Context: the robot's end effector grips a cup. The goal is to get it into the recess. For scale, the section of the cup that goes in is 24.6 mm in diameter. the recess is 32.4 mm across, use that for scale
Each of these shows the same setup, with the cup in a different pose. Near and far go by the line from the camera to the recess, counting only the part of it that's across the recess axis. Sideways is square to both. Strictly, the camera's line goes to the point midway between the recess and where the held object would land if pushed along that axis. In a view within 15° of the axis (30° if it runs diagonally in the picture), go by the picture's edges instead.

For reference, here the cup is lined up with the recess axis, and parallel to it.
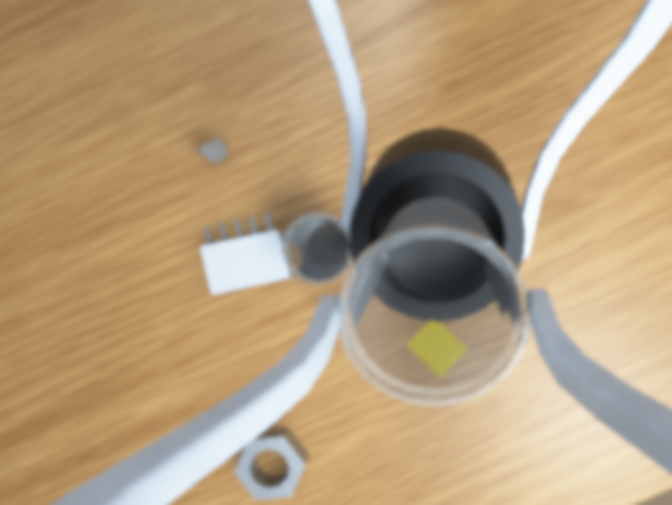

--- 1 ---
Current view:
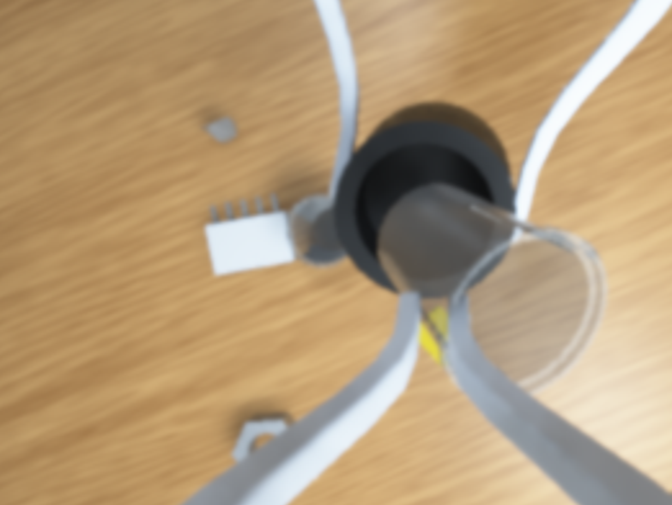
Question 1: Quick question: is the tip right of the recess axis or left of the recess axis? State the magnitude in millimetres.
Right, 2.4 mm
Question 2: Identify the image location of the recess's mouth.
[424, 214]
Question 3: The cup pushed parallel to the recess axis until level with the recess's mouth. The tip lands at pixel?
[432, 227]
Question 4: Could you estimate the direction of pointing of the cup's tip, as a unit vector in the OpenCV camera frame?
[-0.42, -0.42, 0.81]
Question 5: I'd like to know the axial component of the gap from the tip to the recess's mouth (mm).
7.7 mm

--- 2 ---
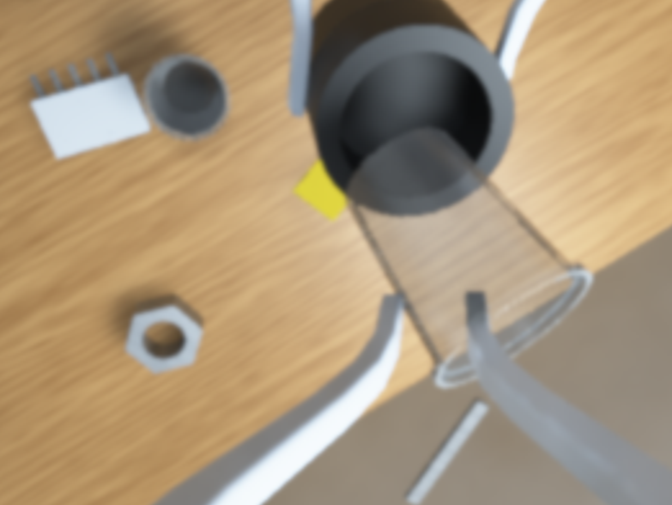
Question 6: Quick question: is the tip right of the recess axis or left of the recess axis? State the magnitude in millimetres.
Left, 7.4 mm
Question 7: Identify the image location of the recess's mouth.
[417, 129]
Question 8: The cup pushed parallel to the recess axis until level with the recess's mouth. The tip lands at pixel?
[390, 155]
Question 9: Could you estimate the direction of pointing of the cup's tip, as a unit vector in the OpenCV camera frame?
[-0.53, -0.77, 0.35]
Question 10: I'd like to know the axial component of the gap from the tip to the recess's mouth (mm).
8.2 mm

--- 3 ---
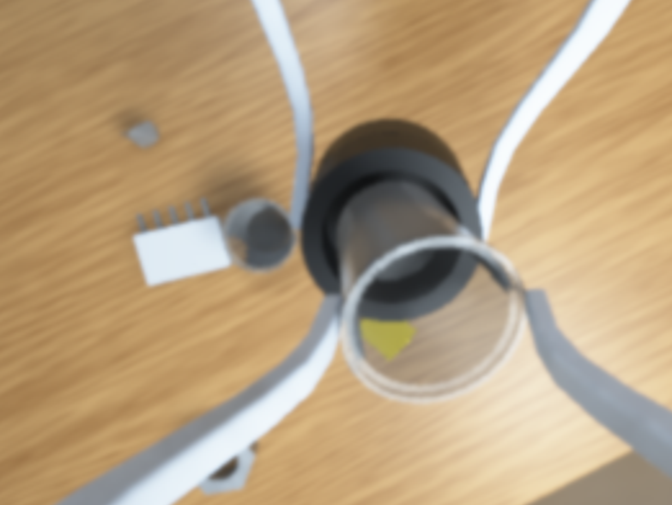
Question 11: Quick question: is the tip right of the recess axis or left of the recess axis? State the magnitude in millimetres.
Left, 0.1 mm
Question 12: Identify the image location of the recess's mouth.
[392, 239]
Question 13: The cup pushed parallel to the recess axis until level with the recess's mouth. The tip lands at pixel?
[391, 229]
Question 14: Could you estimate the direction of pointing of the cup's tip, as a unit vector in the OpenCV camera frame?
[-0.23, -0.47, 0.85]
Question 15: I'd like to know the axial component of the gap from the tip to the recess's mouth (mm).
2.6 mm

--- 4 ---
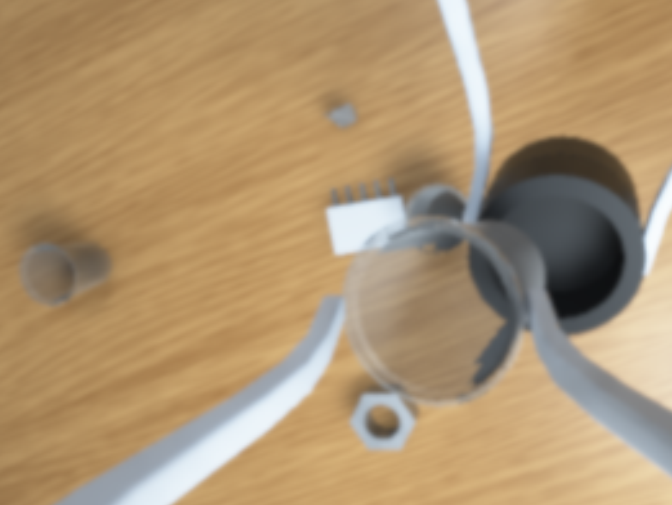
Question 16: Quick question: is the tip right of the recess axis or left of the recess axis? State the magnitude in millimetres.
Left, 13.9 mm
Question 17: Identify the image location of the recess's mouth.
[555, 260]
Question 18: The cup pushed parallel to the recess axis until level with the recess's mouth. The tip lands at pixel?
[497, 250]
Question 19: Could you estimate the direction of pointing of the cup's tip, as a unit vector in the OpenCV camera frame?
[0.37, -0.19, 0.91]
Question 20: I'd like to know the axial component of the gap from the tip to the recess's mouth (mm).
13.7 mm

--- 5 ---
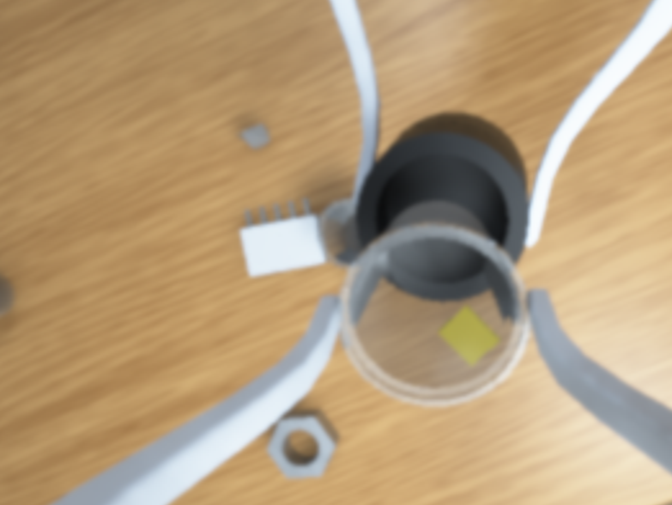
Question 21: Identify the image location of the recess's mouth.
[441, 221]
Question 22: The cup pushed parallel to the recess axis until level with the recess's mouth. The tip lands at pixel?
[441, 238]
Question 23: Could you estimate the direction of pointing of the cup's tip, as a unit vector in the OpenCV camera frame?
[0.04, -0.33, 0.94]
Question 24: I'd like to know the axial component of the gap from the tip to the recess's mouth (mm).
11.6 mm
